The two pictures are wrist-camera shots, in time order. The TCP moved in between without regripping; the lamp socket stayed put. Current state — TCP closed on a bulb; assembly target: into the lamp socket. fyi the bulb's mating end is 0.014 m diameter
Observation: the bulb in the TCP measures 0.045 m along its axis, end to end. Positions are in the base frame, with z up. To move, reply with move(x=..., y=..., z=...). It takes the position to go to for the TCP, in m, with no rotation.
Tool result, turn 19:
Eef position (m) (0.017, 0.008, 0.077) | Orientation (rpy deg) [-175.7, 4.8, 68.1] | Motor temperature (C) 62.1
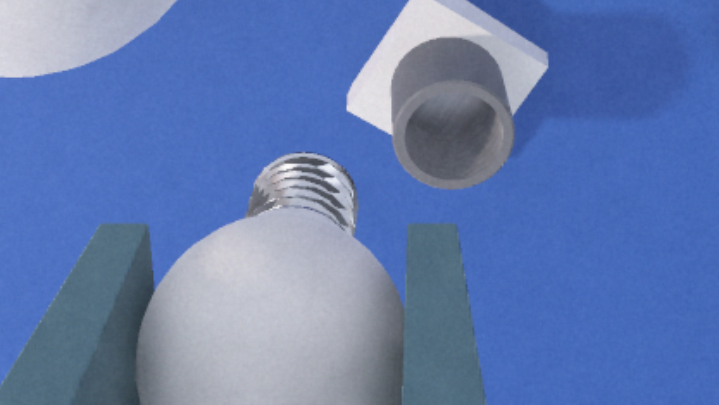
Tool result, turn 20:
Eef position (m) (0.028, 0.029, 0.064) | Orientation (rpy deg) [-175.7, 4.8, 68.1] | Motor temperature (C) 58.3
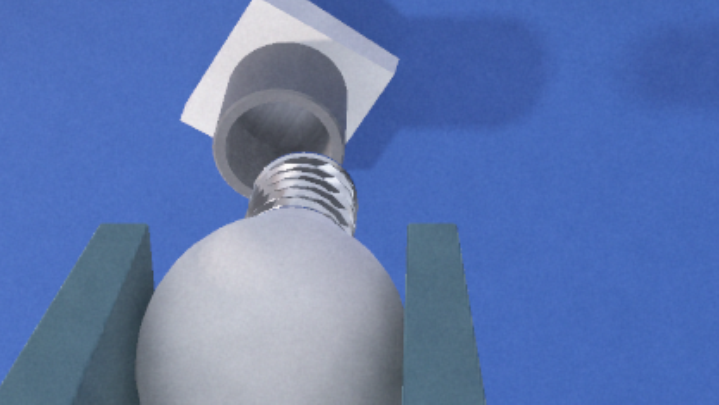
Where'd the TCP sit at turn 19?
(0.017, 0.008, 0.077)
